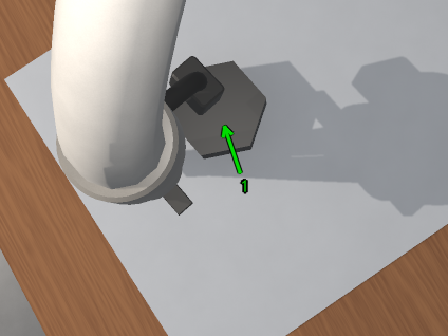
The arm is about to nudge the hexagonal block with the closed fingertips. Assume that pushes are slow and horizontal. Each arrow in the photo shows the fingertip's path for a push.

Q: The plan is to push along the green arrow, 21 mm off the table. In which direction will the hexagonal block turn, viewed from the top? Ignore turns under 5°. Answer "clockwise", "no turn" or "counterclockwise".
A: no turn
